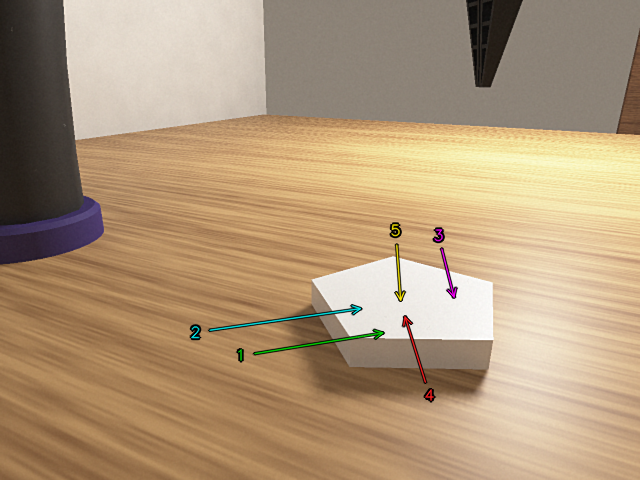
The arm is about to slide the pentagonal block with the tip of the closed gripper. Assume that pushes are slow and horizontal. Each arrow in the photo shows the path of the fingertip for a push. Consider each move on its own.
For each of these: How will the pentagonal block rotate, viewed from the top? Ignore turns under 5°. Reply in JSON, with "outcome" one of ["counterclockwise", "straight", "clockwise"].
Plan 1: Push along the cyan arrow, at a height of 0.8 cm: {"outcome": "straight"}
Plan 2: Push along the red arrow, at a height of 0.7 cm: {"outcome": "straight"}
